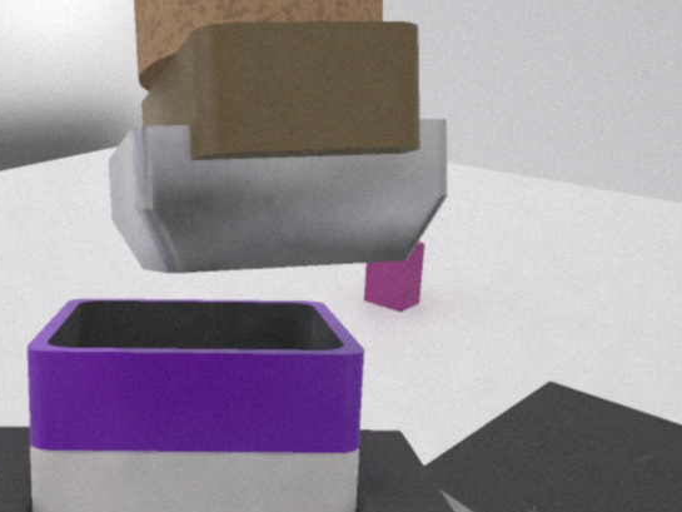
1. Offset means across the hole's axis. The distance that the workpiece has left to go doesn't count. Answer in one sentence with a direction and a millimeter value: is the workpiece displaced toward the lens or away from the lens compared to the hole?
It is displaced 13 mm toward the lens.
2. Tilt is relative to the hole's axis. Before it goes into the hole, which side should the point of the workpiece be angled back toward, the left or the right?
It should be angled back toward the left.
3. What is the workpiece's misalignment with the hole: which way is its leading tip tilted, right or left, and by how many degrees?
Right, 3.7 degrees
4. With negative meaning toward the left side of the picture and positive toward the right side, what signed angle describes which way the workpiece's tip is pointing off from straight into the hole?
+3.7°
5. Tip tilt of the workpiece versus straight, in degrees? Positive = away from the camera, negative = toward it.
-5.2°
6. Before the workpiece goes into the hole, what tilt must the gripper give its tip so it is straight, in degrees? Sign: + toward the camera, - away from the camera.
-5.2°
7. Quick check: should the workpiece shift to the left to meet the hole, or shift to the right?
It should shift to the left.
